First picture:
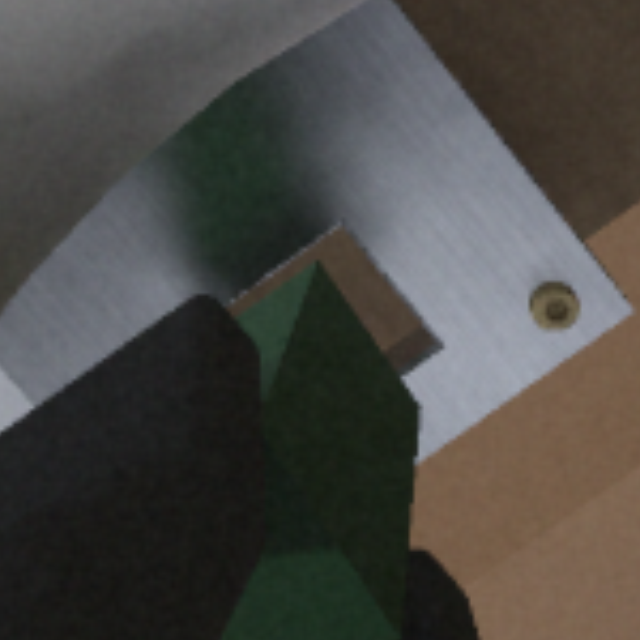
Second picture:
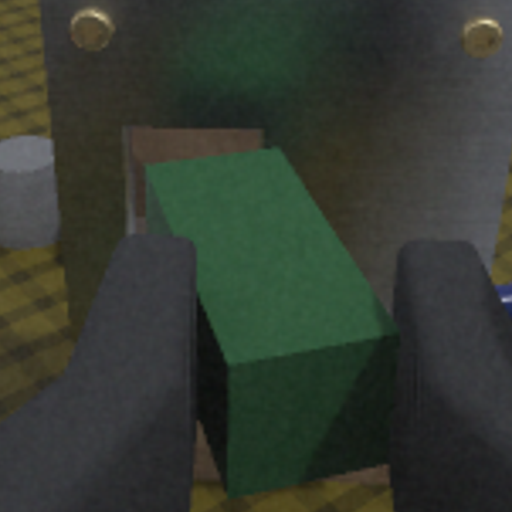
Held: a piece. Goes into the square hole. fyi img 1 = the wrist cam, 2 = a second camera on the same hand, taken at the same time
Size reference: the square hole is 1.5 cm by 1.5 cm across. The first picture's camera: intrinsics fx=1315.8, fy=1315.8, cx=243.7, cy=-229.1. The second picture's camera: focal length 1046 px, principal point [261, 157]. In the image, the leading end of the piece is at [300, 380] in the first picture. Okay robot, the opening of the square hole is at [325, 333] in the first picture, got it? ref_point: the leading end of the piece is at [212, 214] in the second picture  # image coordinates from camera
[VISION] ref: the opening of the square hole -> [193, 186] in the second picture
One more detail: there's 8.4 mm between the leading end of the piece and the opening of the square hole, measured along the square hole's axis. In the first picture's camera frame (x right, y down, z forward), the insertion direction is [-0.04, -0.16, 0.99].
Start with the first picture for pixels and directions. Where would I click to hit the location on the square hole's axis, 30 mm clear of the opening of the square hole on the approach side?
[366, 582]

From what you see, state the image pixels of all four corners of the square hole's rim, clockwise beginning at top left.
[211, 321], [342, 227], [437, 345], [309, 437]

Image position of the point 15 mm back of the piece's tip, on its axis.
[274, 460]

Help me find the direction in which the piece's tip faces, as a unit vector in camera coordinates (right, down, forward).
[0.17, 0.06, 0.98]

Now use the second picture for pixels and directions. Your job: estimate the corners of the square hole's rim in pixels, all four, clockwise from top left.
[126, 129], [258, 132], [256, 239], [132, 237]

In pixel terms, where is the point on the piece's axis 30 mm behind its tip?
[301, 393]

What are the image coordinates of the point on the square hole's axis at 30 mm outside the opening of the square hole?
[175, 360]

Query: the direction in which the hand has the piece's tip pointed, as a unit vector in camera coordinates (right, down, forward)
[-0.29, -0.47, 0.83]

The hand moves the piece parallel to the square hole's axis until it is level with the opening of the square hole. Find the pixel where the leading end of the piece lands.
[215, 174]

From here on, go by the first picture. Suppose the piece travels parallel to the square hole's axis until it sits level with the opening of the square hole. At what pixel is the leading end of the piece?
[293, 324]

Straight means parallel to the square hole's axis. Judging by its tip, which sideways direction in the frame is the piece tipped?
Right

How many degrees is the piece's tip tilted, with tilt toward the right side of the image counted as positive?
10°

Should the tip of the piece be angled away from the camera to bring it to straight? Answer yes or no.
no

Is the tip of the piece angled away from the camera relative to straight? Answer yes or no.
yes

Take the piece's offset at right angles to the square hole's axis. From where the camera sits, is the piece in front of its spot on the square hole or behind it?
in front

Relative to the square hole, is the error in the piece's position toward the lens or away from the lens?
Toward the lens

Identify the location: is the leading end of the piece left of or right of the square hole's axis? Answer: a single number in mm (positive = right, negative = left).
-2.8

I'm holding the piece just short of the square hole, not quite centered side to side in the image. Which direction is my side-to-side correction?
Rightward.
